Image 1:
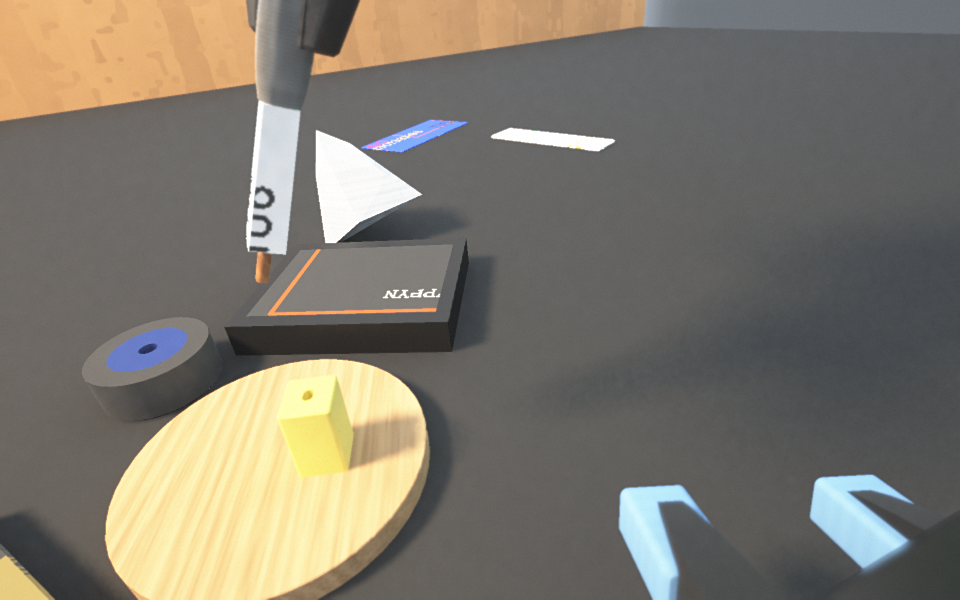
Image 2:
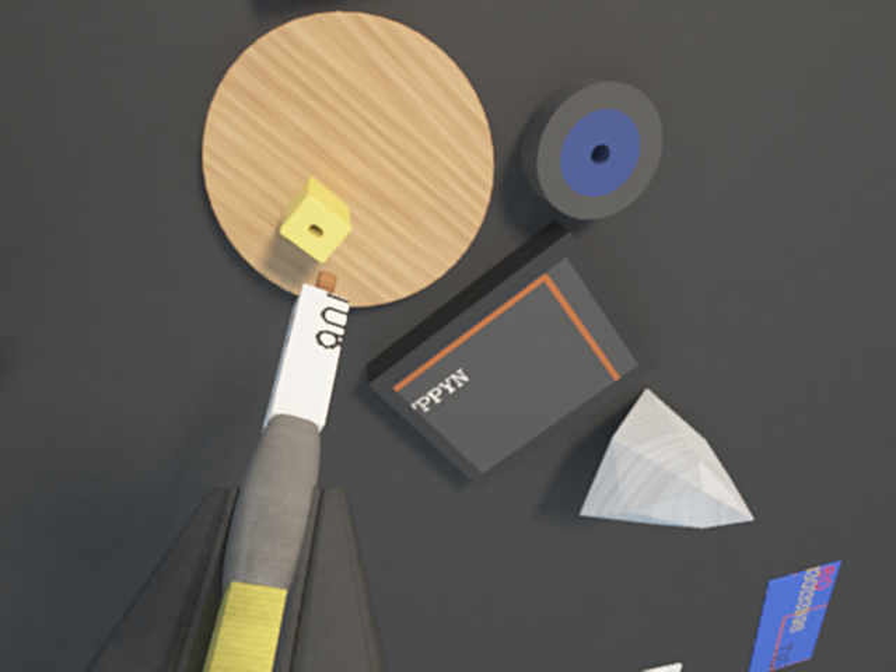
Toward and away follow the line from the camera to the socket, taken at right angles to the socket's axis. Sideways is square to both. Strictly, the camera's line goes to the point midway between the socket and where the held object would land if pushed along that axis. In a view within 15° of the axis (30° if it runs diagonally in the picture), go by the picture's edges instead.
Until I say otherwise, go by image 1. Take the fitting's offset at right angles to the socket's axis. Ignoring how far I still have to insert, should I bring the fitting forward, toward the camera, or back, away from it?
I should bring it forward.
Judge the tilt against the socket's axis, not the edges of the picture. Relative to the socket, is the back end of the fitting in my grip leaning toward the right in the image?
Yes
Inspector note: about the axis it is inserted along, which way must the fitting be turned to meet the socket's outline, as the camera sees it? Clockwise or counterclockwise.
clockwise
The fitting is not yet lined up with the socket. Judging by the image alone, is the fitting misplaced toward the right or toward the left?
Toward the left
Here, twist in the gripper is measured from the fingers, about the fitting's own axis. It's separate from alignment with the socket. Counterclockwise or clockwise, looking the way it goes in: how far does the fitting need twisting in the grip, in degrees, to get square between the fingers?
counterclockwise, 28.6 degrees
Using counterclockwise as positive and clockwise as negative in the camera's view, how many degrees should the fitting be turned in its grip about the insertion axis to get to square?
+28.6°
